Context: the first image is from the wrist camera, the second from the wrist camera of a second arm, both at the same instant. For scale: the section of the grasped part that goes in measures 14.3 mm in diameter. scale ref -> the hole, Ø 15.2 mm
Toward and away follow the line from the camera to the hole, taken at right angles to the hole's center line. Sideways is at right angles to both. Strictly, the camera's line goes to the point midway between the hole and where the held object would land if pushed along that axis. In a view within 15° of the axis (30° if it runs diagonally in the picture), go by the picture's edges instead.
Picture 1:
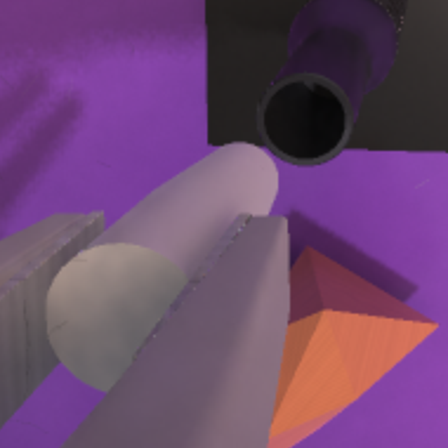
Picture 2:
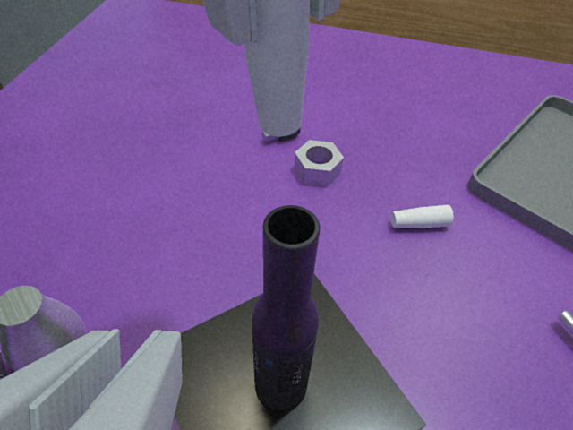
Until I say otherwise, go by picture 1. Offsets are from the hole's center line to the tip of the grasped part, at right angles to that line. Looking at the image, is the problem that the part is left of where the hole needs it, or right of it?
It's left of it.
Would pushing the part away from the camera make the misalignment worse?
No
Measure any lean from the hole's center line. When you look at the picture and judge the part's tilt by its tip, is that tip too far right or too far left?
The tip is too far right.
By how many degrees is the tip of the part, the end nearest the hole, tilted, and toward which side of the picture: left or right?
4° to the right
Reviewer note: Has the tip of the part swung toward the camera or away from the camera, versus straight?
The tip has swung 2° away from the camera.
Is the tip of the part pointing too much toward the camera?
No
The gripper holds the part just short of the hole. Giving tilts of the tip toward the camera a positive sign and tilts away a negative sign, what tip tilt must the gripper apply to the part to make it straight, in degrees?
+2°
